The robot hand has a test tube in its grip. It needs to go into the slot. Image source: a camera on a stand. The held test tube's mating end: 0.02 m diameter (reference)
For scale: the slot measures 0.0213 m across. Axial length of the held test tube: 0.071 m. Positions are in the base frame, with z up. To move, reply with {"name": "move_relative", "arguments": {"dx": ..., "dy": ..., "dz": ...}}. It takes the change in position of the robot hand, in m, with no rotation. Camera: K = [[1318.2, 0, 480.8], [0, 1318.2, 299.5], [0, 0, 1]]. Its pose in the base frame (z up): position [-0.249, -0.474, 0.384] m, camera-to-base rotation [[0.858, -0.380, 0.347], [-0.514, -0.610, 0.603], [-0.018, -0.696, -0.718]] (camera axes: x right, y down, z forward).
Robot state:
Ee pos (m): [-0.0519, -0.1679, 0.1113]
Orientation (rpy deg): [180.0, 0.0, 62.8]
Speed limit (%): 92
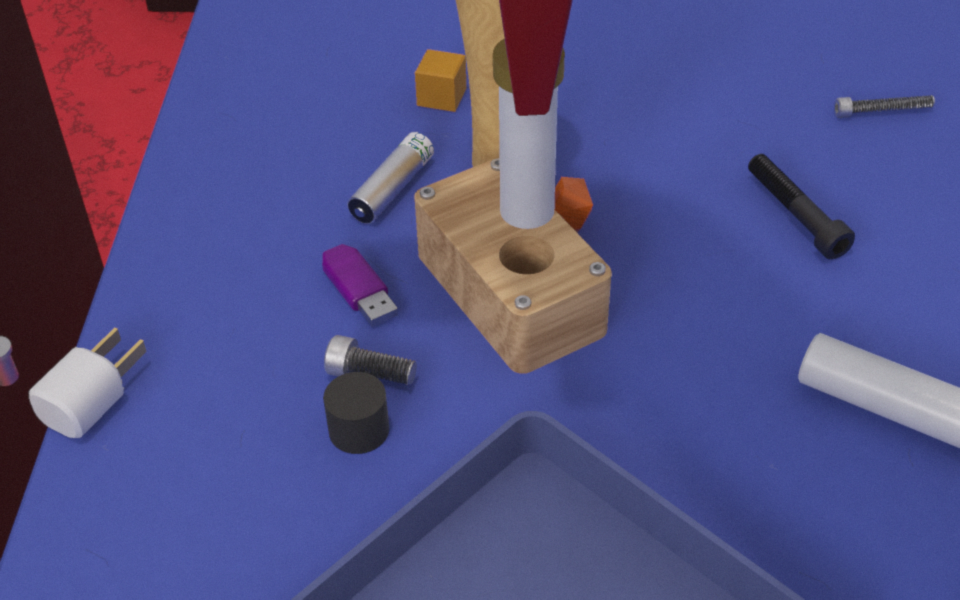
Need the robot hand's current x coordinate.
-0.0519
